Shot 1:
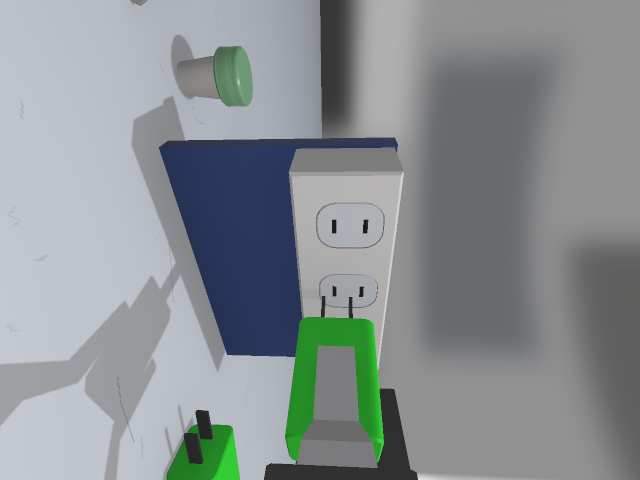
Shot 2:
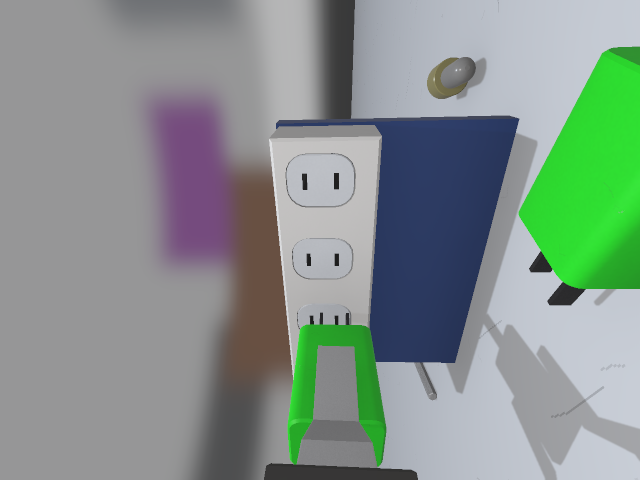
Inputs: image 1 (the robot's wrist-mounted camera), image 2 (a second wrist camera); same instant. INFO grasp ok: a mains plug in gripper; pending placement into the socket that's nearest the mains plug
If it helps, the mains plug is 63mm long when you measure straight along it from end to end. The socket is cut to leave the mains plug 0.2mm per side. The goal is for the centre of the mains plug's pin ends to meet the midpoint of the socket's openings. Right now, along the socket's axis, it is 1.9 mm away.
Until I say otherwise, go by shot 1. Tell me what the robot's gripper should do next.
Tilt the mains plug's tail end 3.5 degrees toward the viewer, pivoting on its leading end. Shift the mains plug 5 mm to the right and 4 mm toward the viewer. Then guide it straight in.
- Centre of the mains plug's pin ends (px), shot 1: [337, 300]
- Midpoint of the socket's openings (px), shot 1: [348, 291]
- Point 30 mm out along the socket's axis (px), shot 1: [349, 345]
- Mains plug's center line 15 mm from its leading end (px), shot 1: [336, 326]
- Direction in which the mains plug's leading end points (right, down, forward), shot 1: [0.06, -0.63, 0.78]
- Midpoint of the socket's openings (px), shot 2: [324, 320]
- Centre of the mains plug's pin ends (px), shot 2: [334, 317]
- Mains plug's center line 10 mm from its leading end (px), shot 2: [334, 331]
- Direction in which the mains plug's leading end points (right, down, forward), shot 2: [0.03, -0.43, 0.90]
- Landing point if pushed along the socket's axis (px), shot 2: [334, 314]
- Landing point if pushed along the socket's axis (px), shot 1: [337, 297]
